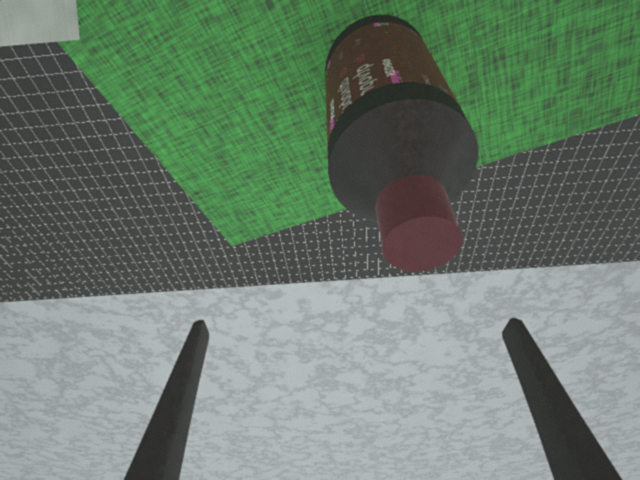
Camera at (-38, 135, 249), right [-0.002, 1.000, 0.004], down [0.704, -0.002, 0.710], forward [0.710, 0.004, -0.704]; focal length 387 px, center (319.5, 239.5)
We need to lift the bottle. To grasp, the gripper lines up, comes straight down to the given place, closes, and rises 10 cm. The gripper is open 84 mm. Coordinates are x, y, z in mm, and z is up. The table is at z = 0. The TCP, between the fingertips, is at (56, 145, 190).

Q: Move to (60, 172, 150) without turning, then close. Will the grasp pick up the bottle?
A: Yes.

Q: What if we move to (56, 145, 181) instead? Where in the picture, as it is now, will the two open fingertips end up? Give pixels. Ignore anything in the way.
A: (213, 300) and (495, 298)

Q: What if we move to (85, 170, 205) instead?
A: (296, 419) and (568, 418)

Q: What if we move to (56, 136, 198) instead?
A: (167, 352) and (482, 350)
